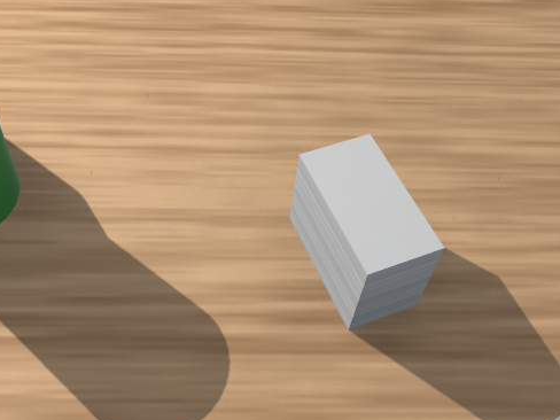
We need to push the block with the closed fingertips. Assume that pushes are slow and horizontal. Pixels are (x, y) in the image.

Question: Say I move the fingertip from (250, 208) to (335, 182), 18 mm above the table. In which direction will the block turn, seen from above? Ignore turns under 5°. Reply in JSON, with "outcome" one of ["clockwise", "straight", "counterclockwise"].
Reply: {"outcome": "clockwise"}

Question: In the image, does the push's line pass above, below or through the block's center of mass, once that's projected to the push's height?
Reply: Above it

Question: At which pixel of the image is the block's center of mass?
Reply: (359, 231)

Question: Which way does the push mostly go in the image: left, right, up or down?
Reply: right
